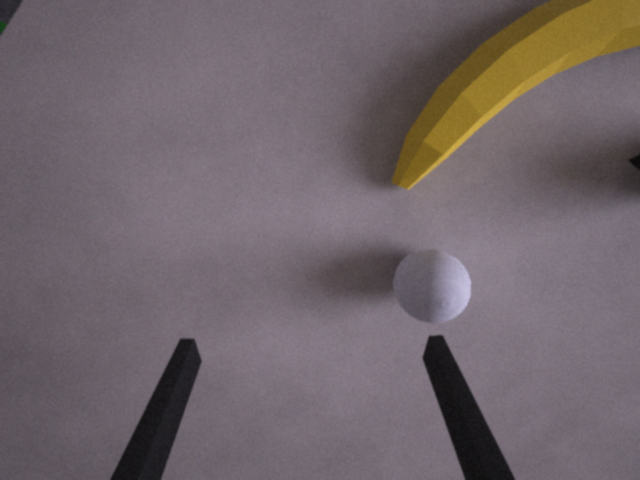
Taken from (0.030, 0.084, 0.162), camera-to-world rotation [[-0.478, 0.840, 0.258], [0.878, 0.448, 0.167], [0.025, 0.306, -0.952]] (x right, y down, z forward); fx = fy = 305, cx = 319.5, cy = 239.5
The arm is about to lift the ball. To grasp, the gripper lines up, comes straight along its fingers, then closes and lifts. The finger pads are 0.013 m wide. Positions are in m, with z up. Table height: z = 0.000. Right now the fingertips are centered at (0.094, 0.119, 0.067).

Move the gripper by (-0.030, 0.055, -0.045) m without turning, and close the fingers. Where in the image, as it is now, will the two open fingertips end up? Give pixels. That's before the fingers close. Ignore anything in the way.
(352, 291) and (514, 290)

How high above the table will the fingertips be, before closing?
0.022 m

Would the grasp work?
Yes

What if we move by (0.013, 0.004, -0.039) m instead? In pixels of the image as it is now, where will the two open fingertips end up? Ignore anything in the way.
(223, 321) and (389, 319)

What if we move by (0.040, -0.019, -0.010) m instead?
(129, 387) and (328, 384)

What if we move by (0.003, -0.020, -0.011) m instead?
(159, 317) and (371, 315)

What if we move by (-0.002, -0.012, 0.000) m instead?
(169, 333) and (401, 330)

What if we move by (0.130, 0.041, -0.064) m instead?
(216, 453) and (336, 450)

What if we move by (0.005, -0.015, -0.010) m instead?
(166, 327) and (378, 325)

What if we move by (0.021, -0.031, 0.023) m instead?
(44, 412) and (327, 407)
